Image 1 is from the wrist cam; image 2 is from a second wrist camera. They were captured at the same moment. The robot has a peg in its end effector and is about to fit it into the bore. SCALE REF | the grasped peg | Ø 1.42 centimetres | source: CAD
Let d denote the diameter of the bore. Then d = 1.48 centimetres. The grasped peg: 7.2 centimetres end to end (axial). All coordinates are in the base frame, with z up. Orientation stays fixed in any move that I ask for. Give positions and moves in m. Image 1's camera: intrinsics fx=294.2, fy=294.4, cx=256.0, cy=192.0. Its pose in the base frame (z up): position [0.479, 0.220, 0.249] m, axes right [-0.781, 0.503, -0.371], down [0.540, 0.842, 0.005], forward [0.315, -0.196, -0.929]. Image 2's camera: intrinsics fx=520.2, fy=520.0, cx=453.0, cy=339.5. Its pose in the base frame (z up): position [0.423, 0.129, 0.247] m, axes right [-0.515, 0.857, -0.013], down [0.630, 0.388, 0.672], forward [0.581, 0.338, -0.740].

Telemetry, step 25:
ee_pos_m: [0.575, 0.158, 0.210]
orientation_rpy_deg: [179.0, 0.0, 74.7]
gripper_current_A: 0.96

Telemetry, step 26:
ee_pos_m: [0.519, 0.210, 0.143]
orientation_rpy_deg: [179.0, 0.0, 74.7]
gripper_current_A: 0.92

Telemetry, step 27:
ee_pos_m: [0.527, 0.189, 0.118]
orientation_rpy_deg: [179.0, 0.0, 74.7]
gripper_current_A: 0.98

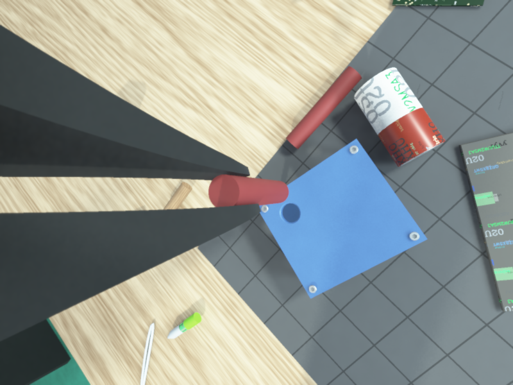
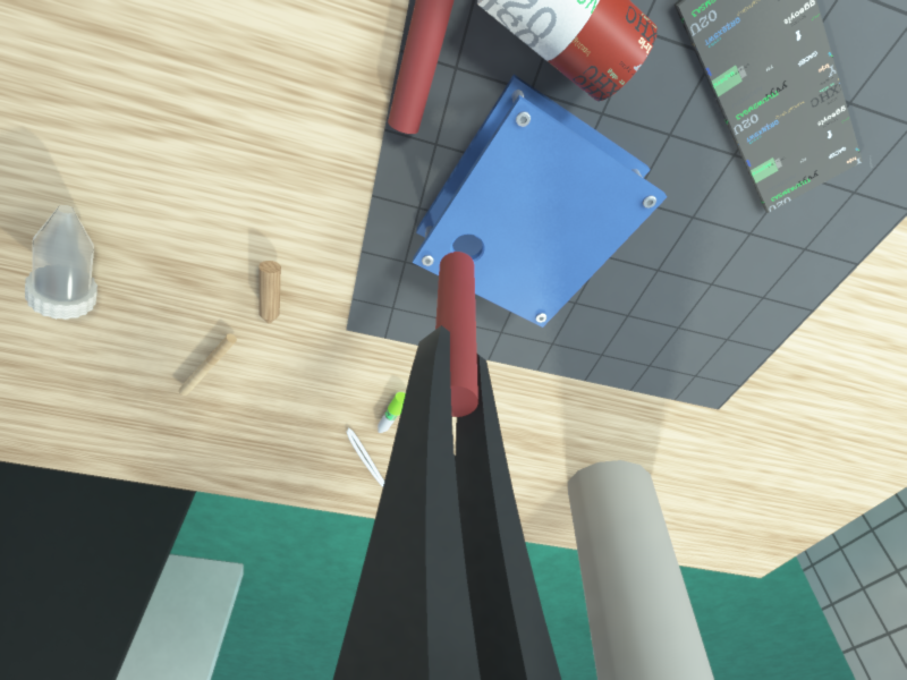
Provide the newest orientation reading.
[179.0, 0.0, 74.7]
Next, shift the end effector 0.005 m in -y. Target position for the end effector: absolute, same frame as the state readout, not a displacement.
[0.527, 0.184, 0.118]
